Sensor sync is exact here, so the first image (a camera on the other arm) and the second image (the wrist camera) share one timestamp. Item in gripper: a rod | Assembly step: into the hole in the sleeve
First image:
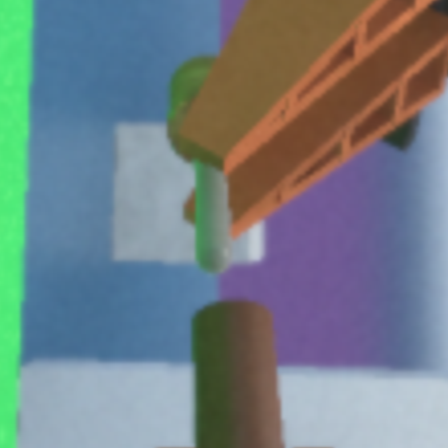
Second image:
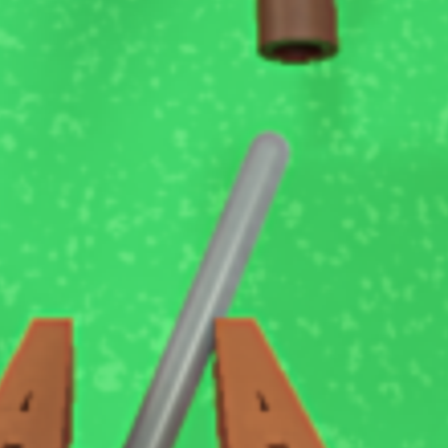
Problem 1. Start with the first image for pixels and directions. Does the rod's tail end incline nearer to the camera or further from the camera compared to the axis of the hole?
Further

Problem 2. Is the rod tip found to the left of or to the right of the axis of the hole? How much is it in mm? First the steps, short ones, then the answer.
Tip at (214, 265), hole at (232, 320)
Gap along the axis ≈ 9.6 mm
Pushed straight in, it lands at (217, 332)
Its miss has a component of 15.3 px to the left
Scale that way ≈ 8.21 px/mm
Offset = 15.3 / 8.21 = 1.9 mm
So: Left, 1.9 mm

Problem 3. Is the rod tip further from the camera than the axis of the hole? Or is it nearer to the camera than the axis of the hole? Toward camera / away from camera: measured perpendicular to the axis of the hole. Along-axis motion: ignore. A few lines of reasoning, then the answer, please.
The first image: tip at (214, 265), hole at (232, 320)
The second image: tip at (276, 133), hole at (297, 51)
Let g be the gap along the axis, d the offset away from the first image's camera, and s the offset to the right in the first image
s ≈ -1.9 mm
In the first image it looks 7.0 mm out along the axis: 0.87 g - 0.5 d = 7.0
In the second image it looks -2.8 mm across the axis (right is positive): -0.99 d + 0.17 s = -2.8
Solving: g = 9.5 mm, d = 2.5 mm
So: Further
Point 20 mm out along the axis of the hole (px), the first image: (224, 188)
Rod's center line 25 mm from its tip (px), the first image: (210, 173)
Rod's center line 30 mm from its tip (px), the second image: (172, 388)
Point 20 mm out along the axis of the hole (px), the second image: (305, 223)
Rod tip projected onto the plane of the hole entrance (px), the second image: (274, 56)
